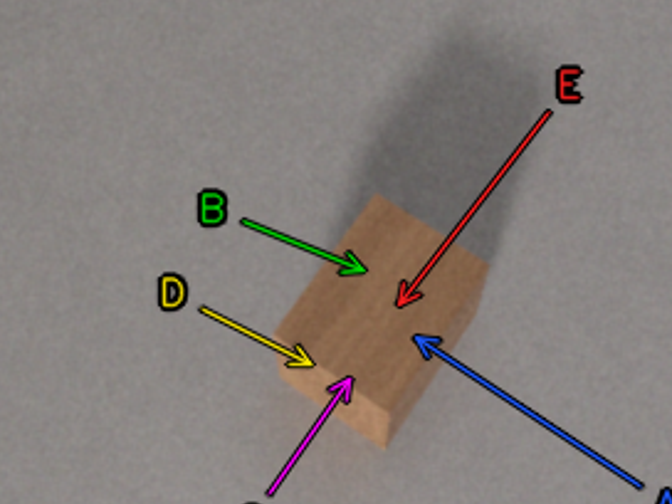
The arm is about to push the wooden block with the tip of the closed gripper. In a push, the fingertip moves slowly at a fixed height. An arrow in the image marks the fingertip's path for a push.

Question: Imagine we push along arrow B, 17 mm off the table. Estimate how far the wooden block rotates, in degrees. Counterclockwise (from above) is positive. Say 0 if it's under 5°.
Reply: -33

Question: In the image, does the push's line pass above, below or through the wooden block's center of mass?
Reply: Above it

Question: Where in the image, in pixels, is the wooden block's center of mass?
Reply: (380, 323)

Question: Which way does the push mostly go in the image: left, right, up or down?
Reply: right

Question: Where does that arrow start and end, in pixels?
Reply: From (243, 221) to (363, 270)
